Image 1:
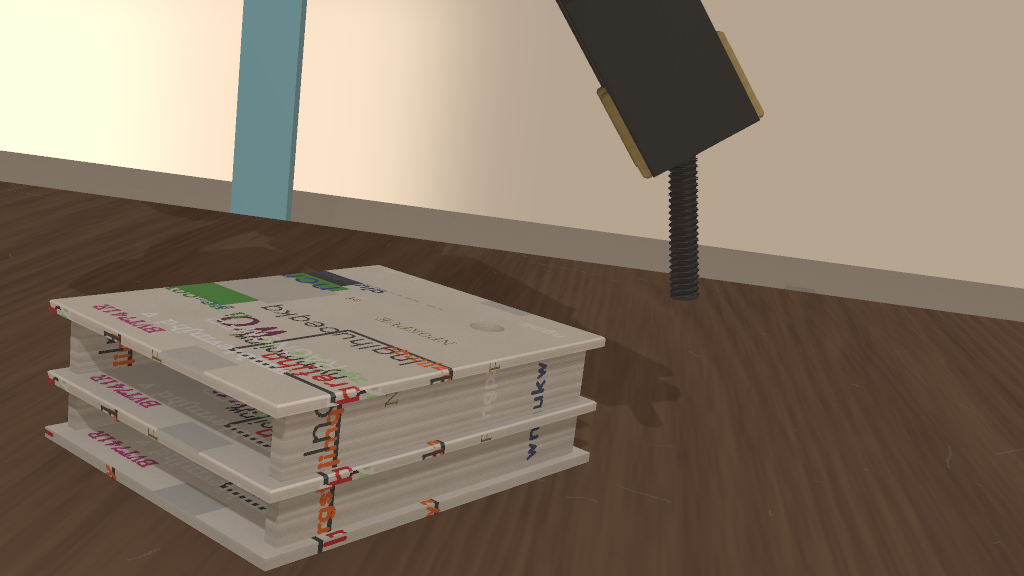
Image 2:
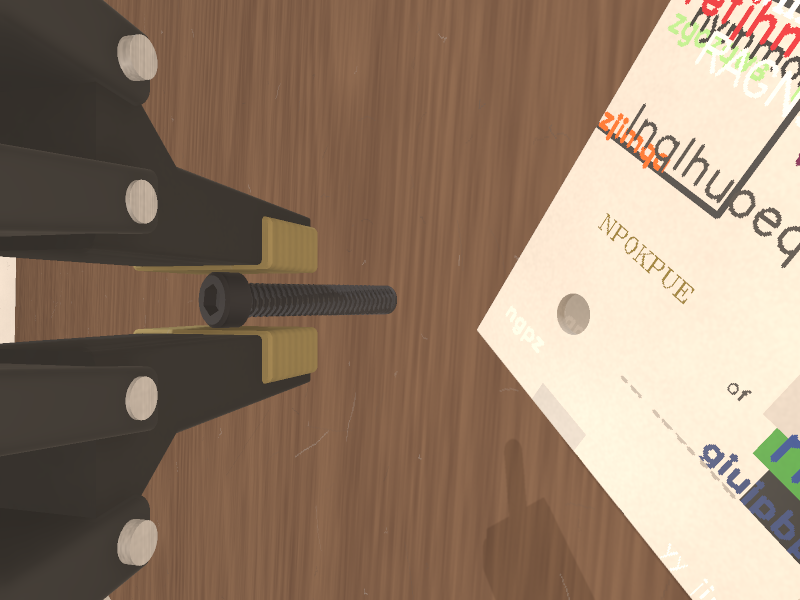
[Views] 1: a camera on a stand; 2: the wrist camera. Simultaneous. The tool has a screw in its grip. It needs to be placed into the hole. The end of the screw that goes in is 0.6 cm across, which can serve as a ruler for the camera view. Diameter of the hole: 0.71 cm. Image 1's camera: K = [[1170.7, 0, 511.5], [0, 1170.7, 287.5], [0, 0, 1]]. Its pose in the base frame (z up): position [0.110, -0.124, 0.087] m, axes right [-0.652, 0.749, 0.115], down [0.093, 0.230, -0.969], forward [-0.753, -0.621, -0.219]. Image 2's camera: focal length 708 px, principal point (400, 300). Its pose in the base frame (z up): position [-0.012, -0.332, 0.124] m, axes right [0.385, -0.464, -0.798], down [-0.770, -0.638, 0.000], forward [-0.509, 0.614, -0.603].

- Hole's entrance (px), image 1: (487, 327)
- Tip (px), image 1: (684, 297)
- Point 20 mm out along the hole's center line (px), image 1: (498, 230)
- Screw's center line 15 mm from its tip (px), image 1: (683, 222)
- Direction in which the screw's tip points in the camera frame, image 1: [0.04, 0.98, 0.22]
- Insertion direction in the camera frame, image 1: [-0.12, 0.97, 0.22]
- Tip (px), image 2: (387, 300)
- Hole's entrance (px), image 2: (573, 314)
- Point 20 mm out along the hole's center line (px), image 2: (488, 315)
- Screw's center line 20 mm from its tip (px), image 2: (311, 300)
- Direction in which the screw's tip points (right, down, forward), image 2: [0.69, 0.00, 0.72]
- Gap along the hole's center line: 11 mm
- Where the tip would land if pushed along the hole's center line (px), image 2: (430, 300)
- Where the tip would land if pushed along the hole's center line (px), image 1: (675, 352)

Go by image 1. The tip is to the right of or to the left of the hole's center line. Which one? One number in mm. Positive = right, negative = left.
38

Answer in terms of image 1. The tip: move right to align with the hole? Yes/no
No

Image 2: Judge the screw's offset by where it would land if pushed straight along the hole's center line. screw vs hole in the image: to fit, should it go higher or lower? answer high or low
low

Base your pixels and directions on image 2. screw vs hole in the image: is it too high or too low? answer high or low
high
